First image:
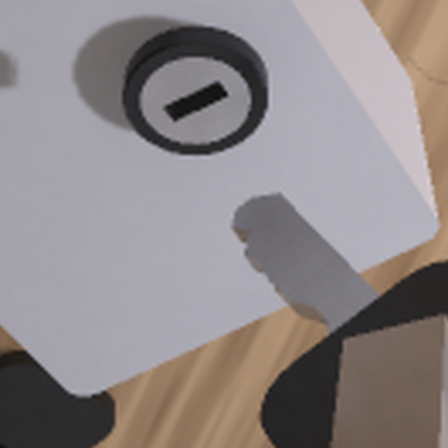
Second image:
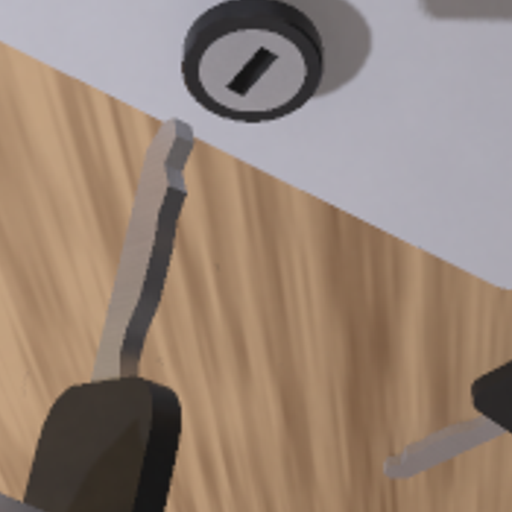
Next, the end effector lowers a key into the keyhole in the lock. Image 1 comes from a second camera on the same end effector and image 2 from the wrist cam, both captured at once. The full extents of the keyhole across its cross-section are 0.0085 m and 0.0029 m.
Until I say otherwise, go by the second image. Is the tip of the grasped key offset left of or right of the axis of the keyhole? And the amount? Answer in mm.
left, 9.3 mm

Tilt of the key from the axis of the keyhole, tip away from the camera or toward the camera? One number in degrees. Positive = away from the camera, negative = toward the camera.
-23

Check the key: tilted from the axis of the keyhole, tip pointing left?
no

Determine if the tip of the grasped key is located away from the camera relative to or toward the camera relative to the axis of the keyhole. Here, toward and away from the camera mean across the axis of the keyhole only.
toward

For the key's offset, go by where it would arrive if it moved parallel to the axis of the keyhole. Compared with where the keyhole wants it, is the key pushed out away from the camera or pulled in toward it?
Pulled in
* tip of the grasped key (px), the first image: (249, 210)
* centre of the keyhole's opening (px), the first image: (196, 101)
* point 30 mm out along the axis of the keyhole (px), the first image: (190, 255)
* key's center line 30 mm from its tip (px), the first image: (342, 315)
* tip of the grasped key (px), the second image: (177, 124)
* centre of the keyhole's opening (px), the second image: (251, 71)
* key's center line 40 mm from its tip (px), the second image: (103, 439)
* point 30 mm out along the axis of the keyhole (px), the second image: (249, 234)
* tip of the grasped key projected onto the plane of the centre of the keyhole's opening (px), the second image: (183, 52)
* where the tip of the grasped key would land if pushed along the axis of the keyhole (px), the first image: (247, 141)
